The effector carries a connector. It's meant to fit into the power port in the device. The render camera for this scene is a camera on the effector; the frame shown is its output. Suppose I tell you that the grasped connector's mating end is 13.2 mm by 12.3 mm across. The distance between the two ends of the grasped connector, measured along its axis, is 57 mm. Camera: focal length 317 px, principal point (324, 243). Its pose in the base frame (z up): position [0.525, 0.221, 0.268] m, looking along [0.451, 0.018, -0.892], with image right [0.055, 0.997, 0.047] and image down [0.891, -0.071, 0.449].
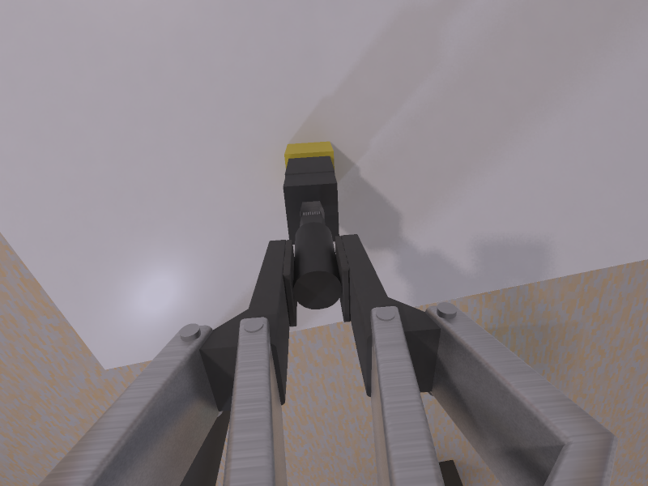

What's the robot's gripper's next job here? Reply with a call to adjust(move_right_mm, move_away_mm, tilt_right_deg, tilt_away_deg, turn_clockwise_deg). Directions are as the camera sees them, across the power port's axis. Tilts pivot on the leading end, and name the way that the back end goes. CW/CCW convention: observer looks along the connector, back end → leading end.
adjust(-0.1, -0.2, -1, 0, 0)
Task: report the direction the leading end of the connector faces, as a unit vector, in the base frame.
[0.00, -0.02, -1.00]
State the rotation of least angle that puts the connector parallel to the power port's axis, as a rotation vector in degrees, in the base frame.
[1, 0, 0]
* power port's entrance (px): (312, 214)
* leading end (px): (312, 224)
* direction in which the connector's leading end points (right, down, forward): [-0.06, -0.45, 0.89]
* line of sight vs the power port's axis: 21°
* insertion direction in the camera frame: [-0.05, -0.45, 0.89]
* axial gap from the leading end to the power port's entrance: 0.0131 m
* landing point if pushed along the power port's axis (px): (312, 214)
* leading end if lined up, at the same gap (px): (312, 223)
